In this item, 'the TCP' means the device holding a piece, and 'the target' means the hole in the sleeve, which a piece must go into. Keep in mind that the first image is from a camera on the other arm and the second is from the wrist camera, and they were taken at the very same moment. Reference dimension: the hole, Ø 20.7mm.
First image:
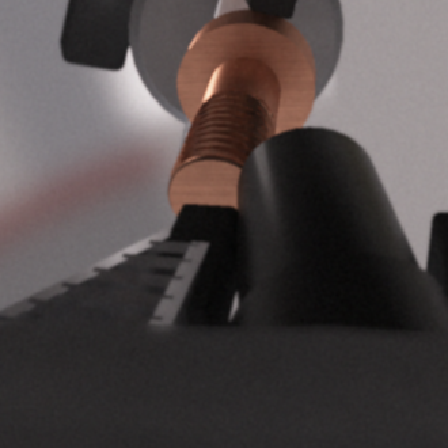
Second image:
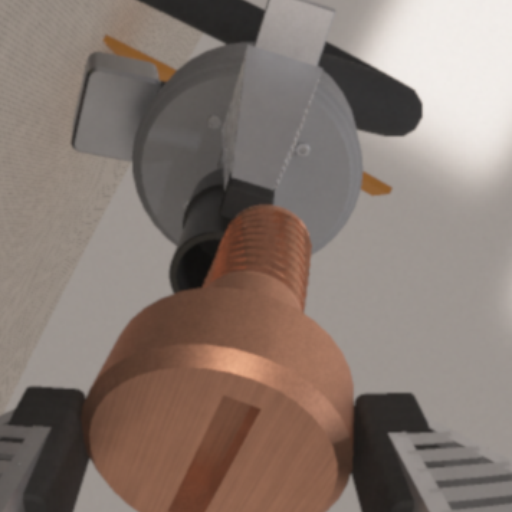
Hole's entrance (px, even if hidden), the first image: (307, 190)
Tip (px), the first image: (215, 200)
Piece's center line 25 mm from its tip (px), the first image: (231, 138)
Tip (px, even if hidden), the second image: (268, 243)
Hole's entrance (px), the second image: (217, 277)
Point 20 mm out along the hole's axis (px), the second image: (210, 314)
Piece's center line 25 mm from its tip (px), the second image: (253, 301)
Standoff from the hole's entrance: 11.3 mm
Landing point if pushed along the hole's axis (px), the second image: (268, 226)
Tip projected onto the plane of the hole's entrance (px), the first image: (213, 231)

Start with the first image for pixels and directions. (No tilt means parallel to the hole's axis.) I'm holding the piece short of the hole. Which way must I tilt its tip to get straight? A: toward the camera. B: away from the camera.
A

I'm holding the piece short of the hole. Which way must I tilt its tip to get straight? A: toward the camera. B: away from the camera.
A

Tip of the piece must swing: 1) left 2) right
2

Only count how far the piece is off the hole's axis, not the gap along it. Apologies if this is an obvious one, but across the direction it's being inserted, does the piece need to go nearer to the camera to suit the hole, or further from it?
nearer

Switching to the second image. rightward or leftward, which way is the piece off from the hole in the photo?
rightward
